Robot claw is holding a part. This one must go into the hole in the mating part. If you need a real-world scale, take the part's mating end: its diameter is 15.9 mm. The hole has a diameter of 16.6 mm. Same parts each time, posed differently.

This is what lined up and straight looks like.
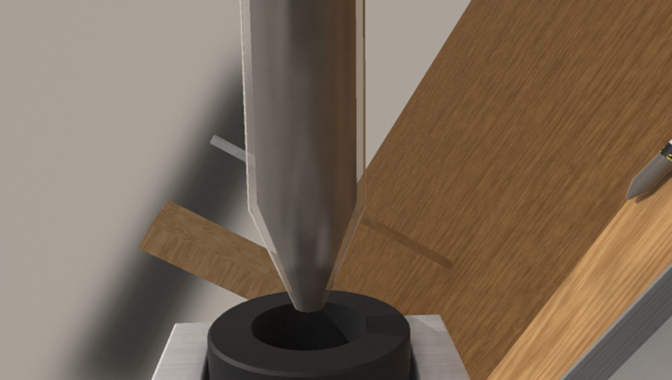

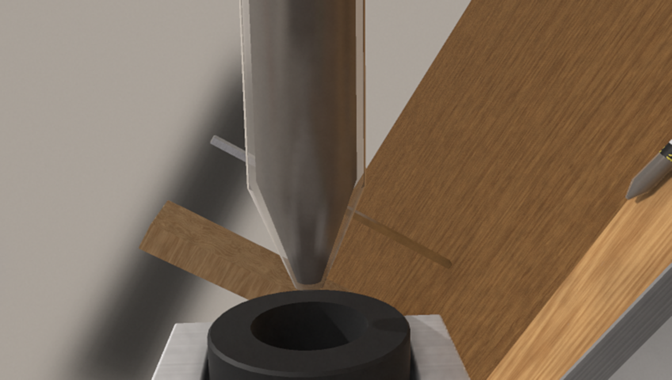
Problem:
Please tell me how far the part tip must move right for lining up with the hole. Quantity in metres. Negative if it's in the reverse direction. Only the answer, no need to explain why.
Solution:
-0.0001
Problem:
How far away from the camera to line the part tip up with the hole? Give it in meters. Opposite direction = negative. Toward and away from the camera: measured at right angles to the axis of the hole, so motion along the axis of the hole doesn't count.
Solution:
0.0000
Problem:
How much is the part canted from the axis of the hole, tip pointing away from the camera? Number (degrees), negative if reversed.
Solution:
0.4
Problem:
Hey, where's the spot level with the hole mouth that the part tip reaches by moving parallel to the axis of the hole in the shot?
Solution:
(310, 323)

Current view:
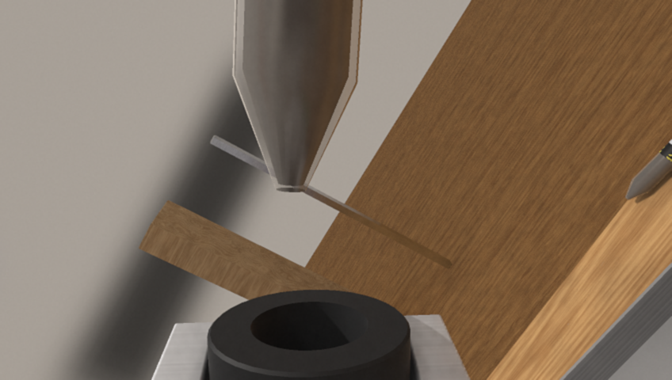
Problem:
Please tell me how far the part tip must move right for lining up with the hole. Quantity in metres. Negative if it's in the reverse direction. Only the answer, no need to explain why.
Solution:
0.0022
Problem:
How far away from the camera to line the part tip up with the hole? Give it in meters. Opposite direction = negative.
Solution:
0.0014
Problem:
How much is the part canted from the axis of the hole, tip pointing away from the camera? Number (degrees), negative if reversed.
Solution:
-0.6
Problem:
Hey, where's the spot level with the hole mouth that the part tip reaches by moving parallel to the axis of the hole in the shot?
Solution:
(294, 328)

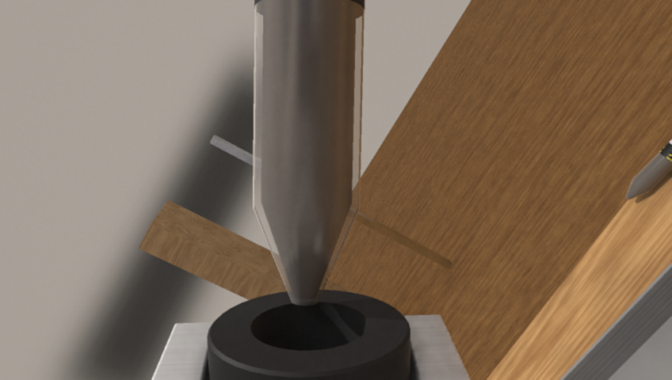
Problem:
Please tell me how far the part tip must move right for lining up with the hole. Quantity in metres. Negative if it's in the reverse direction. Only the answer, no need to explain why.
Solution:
0.0006
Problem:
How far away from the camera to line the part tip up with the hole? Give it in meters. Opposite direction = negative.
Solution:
-0.0054
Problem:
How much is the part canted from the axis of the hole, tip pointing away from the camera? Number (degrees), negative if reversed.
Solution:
-6.1
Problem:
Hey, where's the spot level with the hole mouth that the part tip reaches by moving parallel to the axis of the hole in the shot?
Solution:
(305, 309)

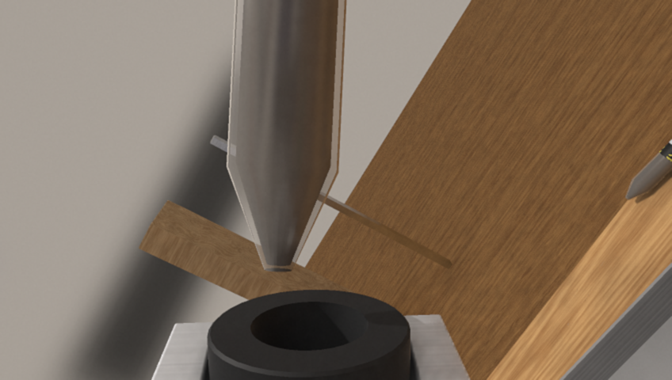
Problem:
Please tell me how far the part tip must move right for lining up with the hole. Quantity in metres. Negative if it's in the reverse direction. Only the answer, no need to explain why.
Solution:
0.0042
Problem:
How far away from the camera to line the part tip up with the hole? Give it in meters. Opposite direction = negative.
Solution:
-0.0025
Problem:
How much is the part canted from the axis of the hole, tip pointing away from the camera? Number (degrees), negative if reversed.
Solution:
-10.3
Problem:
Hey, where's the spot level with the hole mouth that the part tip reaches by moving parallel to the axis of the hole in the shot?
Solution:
(279, 317)

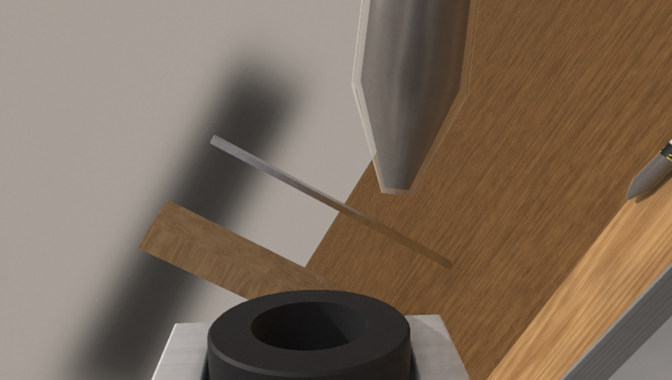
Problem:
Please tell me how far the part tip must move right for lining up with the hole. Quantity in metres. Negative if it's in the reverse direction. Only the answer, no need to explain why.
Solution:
-0.0121
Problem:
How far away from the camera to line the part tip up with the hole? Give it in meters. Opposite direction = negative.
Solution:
-0.0014
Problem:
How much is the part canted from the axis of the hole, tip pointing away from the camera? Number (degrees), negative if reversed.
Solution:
-9.5
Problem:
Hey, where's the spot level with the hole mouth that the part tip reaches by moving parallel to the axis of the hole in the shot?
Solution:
(395, 319)

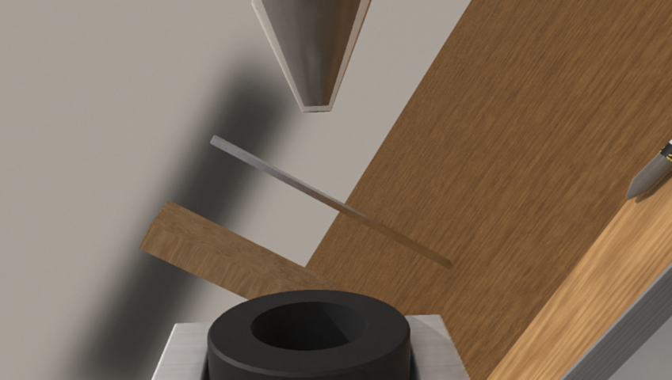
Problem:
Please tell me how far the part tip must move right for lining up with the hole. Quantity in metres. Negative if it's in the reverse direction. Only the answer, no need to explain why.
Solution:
-0.0015
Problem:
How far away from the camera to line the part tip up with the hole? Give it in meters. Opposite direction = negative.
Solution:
-0.0032
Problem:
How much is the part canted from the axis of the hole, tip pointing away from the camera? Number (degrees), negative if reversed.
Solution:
1.1
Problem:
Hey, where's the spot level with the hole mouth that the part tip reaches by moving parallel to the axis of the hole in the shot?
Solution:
(320, 314)

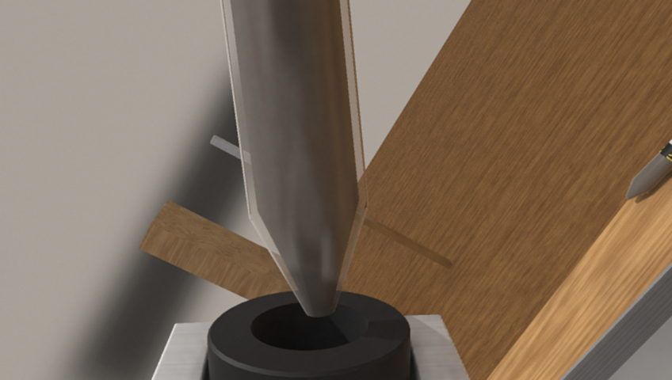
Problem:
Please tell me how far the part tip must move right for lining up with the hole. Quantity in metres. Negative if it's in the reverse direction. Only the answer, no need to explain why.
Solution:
-0.0016
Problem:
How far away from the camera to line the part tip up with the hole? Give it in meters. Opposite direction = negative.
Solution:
0.0017
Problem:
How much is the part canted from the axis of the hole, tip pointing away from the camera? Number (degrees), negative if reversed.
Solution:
-0.4
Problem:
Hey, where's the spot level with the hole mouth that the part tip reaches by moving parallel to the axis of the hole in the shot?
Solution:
(320, 328)
